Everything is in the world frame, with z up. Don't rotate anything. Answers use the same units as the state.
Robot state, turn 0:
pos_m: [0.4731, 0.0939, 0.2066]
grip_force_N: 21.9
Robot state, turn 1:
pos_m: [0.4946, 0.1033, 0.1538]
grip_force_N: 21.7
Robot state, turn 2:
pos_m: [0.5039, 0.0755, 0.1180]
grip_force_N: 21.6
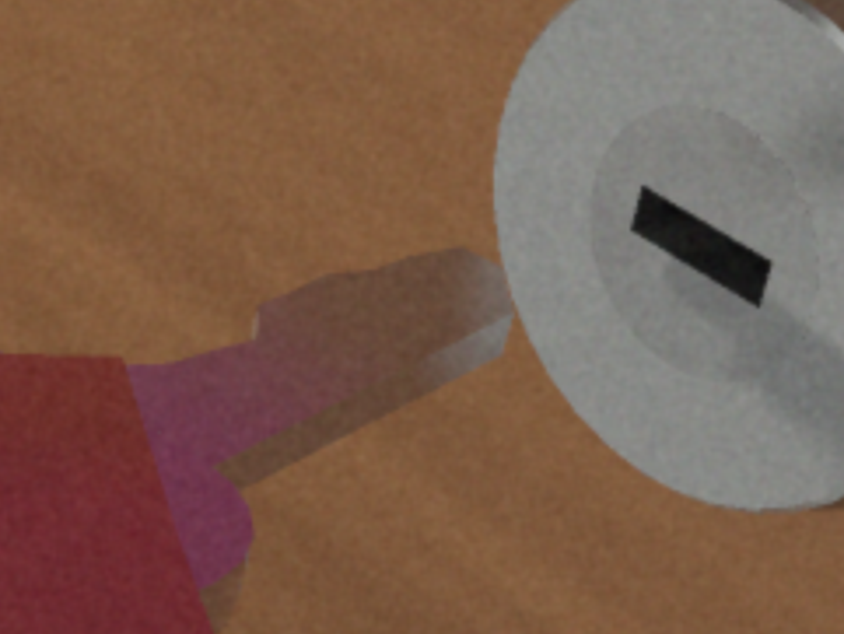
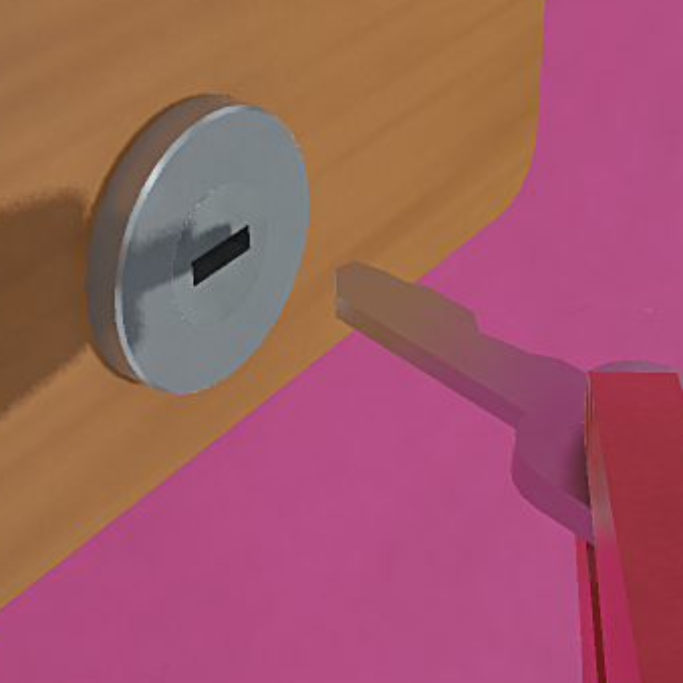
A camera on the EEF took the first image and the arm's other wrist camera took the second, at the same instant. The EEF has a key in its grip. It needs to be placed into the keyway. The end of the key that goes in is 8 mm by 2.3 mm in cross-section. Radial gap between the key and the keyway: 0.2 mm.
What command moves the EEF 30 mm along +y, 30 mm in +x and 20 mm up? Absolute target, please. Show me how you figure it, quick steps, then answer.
Now at [0.5039, 0.0755, 0.1180]
Move by [0.0300, 0.0300, 0.0200]
x: 0.5039 + 0.0300 = 0.5339
y: 0.0755 + 0.0300 = 0.1055
z: 0.1180 + 0.0200 = 0.1380
Answer: [0.5339, 0.1055, 0.1380]
